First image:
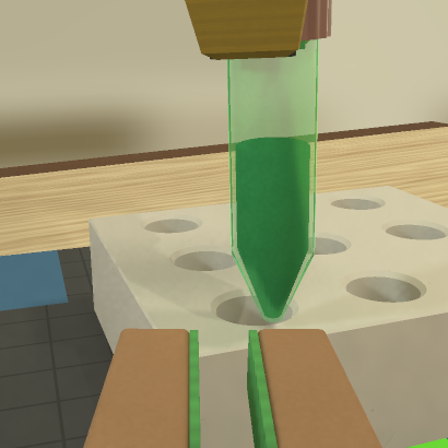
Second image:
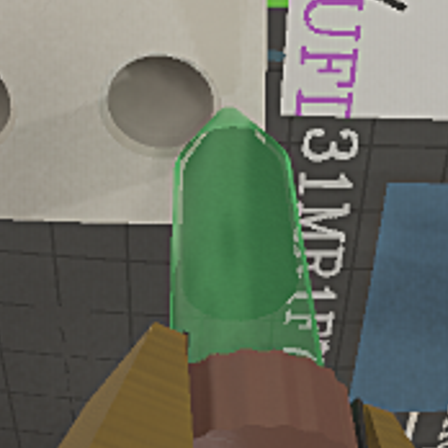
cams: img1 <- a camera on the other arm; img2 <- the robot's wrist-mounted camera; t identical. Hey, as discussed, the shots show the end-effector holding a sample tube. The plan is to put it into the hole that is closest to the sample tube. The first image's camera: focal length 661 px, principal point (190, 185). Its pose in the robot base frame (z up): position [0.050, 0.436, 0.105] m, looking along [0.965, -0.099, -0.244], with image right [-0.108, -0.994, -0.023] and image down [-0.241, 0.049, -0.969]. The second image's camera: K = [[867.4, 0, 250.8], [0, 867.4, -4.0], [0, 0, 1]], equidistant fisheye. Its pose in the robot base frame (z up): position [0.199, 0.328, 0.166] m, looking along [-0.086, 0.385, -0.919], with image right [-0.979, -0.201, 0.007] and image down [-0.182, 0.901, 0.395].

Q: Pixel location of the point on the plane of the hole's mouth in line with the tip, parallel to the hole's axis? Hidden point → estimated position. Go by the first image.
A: (272, 327)
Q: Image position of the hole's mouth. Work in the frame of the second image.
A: (159, 107)
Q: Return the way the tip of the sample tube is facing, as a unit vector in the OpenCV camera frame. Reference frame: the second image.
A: [-0.06, -0.42, 0.90]
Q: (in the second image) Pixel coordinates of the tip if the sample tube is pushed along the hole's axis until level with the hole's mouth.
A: (229, 110)
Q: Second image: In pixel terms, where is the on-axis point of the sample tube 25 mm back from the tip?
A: (234, 209)
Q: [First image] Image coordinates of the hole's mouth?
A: (254, 306)
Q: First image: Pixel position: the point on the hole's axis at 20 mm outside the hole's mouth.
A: (254, 228)
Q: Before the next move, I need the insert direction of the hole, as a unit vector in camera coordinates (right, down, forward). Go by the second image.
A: [-0.01, -0.39, 0.92]
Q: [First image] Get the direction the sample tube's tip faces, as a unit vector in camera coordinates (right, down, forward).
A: [0.04, 0.95, 0.30]
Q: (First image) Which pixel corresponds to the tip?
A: (272, 317)
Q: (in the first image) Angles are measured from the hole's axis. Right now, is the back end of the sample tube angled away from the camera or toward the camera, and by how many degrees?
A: Toward the camera, 3 degrees
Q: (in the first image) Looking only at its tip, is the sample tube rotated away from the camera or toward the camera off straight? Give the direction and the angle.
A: Away from the camera, 3°
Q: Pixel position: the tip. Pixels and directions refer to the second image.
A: (228, 117)
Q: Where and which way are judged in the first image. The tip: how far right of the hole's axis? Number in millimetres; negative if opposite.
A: 4.3
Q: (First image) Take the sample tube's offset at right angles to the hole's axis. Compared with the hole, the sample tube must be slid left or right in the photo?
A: Left
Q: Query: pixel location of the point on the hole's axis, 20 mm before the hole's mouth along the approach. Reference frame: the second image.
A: (148, 172)
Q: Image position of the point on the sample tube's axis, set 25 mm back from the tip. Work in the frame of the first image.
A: (272, 214)
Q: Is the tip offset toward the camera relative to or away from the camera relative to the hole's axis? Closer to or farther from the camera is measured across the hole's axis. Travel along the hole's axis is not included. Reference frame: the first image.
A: Toward
